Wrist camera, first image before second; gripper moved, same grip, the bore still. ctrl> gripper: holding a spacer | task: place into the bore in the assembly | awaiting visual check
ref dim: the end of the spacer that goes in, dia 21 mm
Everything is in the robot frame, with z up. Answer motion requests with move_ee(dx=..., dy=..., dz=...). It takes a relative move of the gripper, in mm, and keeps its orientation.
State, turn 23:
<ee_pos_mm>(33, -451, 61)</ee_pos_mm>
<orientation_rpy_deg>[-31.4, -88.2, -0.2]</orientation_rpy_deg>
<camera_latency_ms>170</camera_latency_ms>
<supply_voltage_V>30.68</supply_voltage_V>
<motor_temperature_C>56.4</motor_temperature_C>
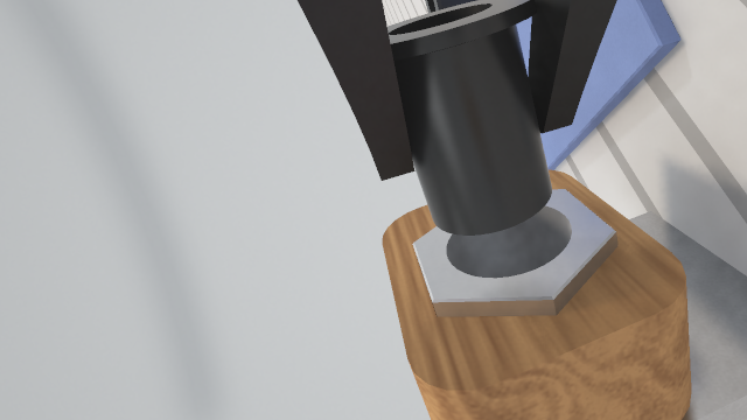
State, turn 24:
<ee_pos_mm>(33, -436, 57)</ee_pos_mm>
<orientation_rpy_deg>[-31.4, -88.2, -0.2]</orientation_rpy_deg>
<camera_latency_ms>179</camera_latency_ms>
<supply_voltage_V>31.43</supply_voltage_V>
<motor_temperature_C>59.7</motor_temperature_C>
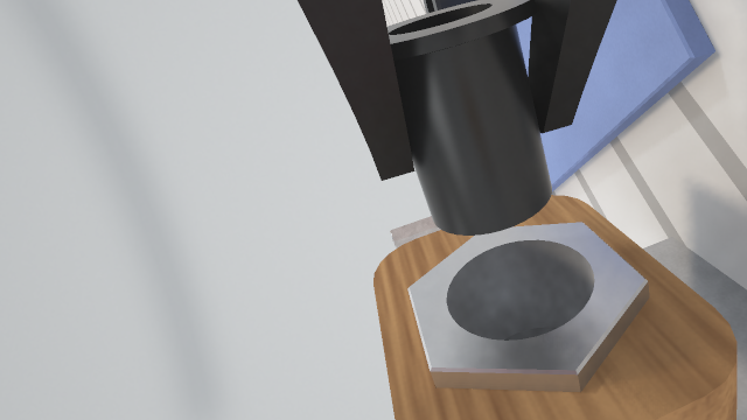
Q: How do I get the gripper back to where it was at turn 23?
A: move_ee(dx=0, dy=-15, dz=4)
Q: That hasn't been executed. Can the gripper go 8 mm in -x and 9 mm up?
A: move_ee(dx=-8, dy=0, dz=9)
